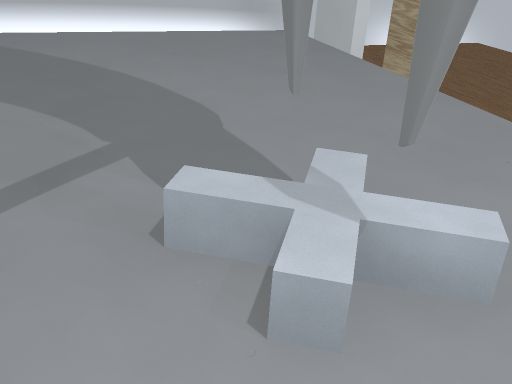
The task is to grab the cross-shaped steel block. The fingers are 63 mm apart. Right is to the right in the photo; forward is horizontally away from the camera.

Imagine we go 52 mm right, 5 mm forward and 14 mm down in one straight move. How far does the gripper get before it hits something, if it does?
All the way
